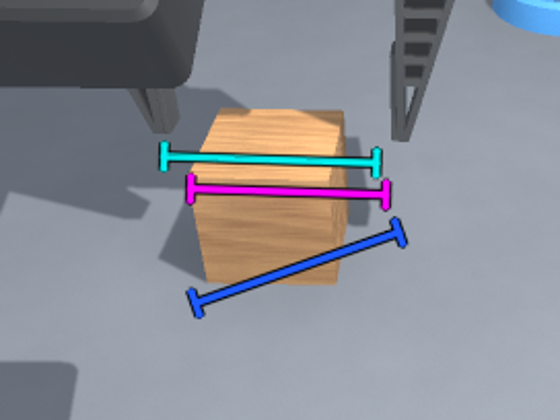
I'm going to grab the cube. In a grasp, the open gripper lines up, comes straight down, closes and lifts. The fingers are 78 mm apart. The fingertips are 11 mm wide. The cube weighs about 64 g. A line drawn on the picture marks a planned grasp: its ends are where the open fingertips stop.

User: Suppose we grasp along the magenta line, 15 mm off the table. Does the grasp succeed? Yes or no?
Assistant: Yes
